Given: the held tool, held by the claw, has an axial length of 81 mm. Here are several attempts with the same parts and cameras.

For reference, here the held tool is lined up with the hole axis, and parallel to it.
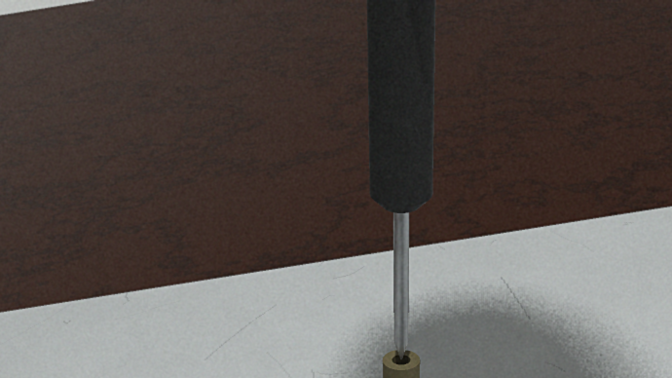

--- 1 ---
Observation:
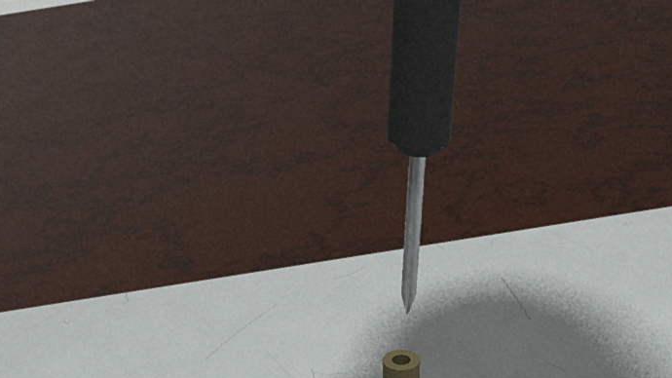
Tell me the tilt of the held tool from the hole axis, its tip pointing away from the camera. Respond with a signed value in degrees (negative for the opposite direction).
-2
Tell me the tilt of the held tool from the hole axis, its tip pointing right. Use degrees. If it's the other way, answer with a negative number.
-3
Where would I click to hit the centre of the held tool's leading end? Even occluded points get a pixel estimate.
(407, 313)

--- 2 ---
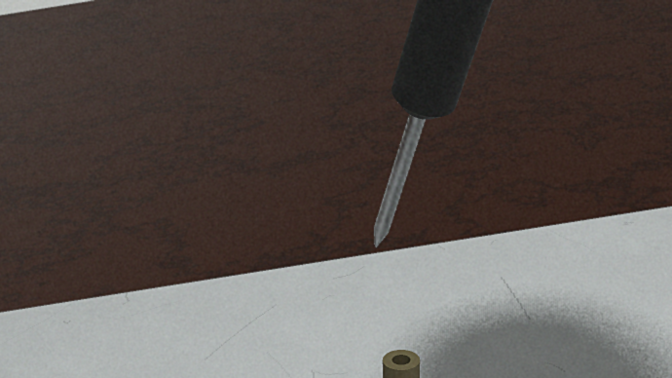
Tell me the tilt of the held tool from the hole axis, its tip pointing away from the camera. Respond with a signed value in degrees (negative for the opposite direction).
16
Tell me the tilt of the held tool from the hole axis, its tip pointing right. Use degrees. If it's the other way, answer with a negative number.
-14
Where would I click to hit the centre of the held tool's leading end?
(375, 246)

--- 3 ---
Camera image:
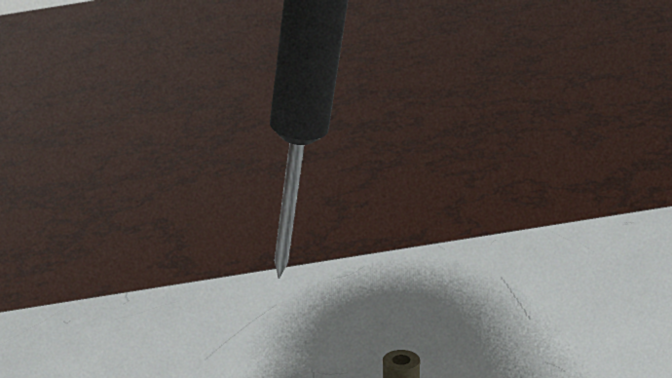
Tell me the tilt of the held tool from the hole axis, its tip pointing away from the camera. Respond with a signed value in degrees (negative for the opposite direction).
6
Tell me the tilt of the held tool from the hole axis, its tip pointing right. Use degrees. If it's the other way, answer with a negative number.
-9
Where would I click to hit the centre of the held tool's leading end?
(278, 278)

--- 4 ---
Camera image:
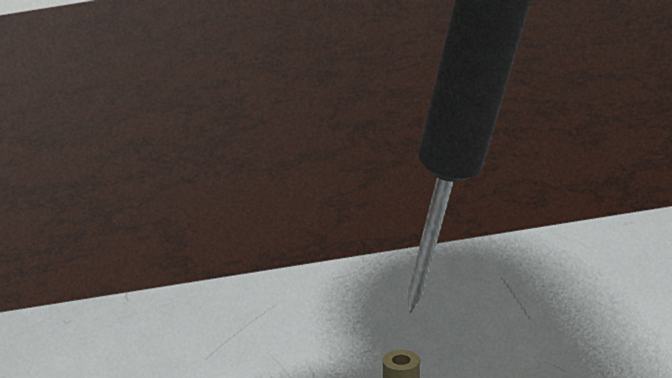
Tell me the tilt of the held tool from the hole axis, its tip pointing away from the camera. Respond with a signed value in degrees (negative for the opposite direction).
10
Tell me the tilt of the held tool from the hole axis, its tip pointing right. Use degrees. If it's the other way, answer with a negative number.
-11
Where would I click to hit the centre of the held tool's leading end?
(409, 312)

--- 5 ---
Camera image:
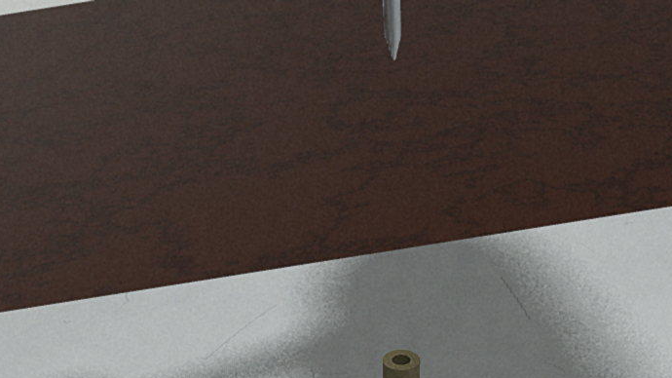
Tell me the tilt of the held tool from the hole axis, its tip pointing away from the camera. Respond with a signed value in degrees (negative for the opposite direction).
-5
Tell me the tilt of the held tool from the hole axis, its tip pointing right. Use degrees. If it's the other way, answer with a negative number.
2
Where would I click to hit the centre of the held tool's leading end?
(394, 59)
